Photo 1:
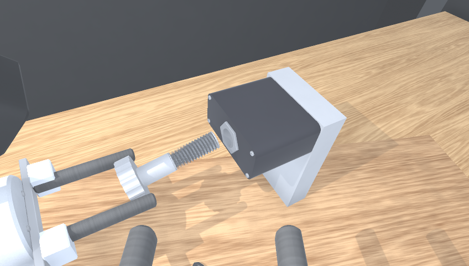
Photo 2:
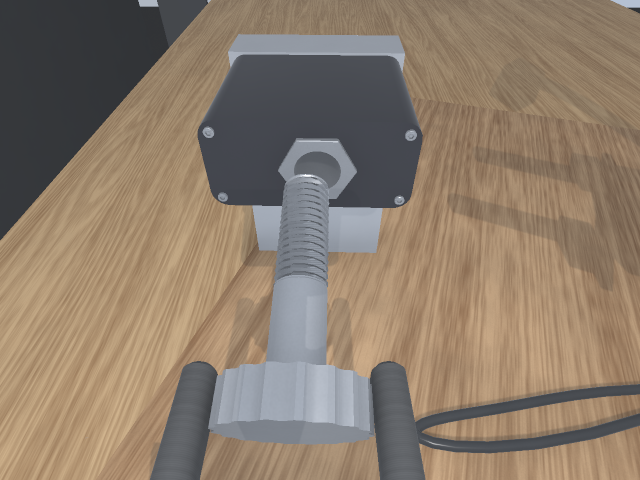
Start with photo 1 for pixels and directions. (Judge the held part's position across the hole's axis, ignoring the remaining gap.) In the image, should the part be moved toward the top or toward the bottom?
Bottom
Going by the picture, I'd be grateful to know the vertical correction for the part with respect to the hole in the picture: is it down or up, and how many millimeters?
Down, 3.2 mm
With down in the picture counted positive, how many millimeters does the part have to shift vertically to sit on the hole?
3.2 mm
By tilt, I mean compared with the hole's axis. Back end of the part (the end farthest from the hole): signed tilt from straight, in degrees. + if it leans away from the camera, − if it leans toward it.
9°
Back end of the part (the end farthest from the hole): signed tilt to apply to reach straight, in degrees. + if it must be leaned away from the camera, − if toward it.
-9°
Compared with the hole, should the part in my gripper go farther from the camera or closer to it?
It should go closer to the camera.
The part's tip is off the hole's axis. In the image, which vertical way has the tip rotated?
Up
